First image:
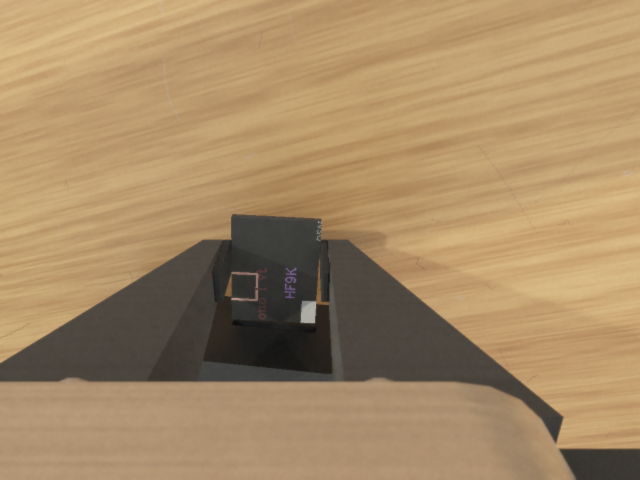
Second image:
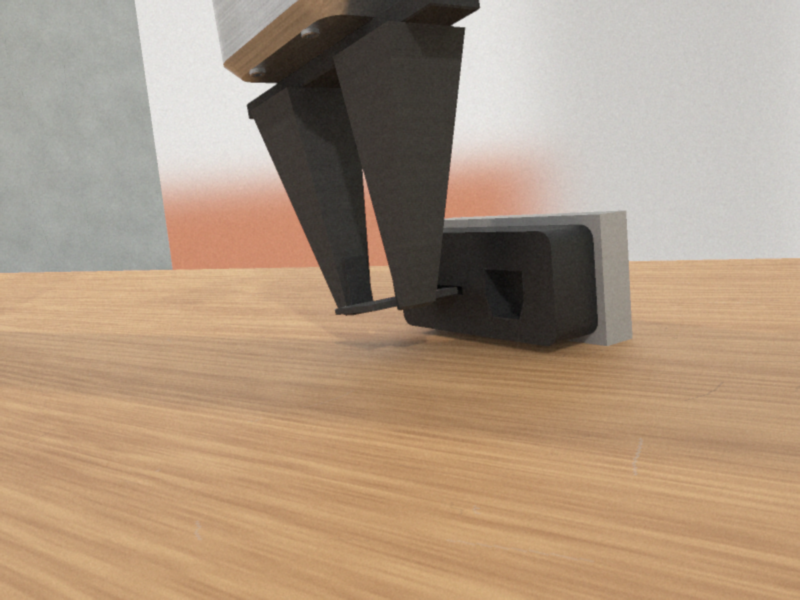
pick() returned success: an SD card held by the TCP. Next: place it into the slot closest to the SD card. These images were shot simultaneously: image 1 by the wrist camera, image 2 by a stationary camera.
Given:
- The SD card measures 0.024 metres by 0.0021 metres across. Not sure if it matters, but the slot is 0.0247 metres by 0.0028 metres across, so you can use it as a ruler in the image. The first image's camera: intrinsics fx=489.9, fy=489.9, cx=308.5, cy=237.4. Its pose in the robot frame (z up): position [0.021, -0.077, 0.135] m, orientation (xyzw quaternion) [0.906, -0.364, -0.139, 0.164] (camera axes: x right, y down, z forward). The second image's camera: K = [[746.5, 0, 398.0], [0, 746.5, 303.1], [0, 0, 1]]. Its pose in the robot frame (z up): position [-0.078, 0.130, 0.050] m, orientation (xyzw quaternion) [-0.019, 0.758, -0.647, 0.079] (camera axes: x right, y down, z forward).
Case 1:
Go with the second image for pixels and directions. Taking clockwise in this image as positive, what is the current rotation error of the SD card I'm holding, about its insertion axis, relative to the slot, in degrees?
-7.6°
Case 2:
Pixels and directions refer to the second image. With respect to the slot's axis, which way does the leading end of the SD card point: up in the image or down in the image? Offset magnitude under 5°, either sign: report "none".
none
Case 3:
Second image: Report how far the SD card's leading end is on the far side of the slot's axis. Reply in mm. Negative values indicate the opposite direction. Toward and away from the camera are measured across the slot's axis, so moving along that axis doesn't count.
-0.1
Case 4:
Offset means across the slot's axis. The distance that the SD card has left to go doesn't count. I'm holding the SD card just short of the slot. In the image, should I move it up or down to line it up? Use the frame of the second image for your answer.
up
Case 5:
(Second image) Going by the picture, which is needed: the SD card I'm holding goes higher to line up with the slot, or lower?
higher
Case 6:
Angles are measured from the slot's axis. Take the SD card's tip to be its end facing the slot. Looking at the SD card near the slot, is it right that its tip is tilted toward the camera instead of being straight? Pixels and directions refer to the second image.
Yes
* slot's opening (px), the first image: (273, 326)
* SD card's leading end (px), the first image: (273, 319)
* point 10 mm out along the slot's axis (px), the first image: (273, 296)
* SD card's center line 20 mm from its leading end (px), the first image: (275, 258)
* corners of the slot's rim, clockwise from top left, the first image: (233, 319), (316, 327), (315, 332), (231, 324)
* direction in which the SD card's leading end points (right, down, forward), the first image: [-0.06, 0.92, 0.39]
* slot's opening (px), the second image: (438, 288)
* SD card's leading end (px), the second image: (435, 292)
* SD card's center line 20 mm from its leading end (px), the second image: (385, 303)
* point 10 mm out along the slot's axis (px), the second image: (414, 293)
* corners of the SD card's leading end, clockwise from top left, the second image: (414, 292), (457, 286), (458, 293), (416, 298)
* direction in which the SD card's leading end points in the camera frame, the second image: [0.82, -0.18, 0.54]
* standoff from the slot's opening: 1.4 mm
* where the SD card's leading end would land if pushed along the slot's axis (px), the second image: (439, 291)
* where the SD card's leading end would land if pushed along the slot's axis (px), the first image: (273, 324)
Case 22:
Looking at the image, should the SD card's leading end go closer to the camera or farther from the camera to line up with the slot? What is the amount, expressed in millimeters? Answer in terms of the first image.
1.1 mm closer
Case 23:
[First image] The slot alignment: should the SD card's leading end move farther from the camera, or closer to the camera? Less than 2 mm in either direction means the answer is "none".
none
